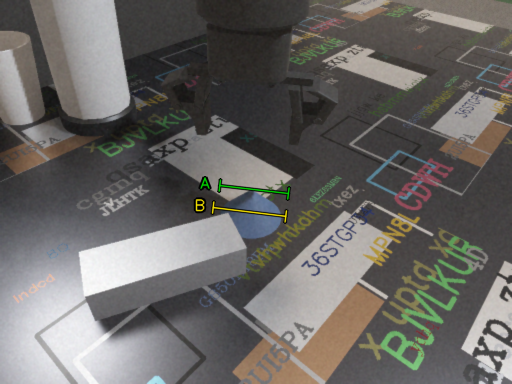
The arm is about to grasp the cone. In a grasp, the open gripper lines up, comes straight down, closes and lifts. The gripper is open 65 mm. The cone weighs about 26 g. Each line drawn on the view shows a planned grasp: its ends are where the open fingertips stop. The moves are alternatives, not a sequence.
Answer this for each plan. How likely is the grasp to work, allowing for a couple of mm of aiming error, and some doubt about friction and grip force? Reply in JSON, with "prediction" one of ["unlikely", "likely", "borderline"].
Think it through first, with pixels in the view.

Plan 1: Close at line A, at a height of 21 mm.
Open fingertips: [219, 185] and [288, 193]
Way in: clear.
The fingers overlap it by 7 mm from their tips.
They meet a corner or a slope.
That's too steep for friction to hold.
Answer: {"prediction": "unlikely"}

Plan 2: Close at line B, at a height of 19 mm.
Open fingertips: [213, 207] and [285, 216]
Way in: clear.
The fingers overlap it by 9 mm from their tips.
They meet a corner or a slope.
That's too steep for friction to hold.
Answer: {"prediction": "unlikely"}
